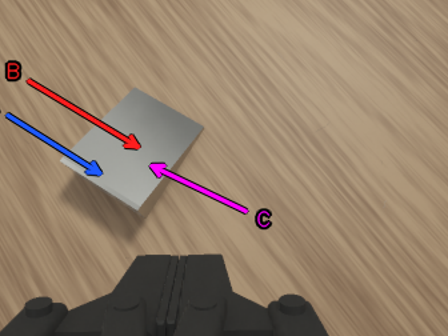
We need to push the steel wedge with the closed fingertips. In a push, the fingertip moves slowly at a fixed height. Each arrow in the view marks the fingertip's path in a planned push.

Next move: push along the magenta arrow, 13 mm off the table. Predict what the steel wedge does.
It slides along with almost no turn.
